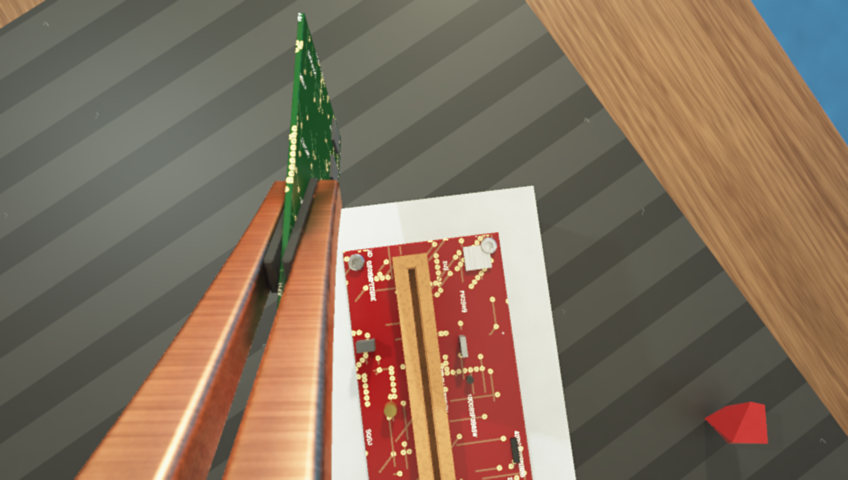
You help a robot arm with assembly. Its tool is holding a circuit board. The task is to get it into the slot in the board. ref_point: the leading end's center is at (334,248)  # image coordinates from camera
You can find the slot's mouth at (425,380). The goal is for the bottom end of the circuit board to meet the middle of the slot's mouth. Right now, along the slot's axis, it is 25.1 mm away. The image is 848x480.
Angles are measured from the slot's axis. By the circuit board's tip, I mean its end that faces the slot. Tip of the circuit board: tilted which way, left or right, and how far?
2° to the right
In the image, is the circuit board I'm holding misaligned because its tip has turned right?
Yes
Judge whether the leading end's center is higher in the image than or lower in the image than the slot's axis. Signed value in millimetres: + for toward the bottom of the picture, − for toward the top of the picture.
-51.6
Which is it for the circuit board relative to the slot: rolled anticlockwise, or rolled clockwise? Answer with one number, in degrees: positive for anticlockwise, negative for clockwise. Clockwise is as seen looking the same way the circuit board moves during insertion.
-6
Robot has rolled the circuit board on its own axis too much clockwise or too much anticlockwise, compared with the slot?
clockwise
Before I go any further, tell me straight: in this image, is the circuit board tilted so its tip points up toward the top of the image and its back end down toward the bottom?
No
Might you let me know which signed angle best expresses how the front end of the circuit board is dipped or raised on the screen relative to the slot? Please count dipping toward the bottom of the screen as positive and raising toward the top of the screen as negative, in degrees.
+14°
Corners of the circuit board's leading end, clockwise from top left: (336,143), (340,143), (332,369), (328,370)
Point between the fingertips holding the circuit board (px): (309,192)
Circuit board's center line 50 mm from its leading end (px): (305,191)
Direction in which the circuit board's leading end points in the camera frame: [0.01, 0.32, 0.95]
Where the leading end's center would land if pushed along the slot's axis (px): (343,252)
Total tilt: 14 deg
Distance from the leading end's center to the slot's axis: 61.5 mm
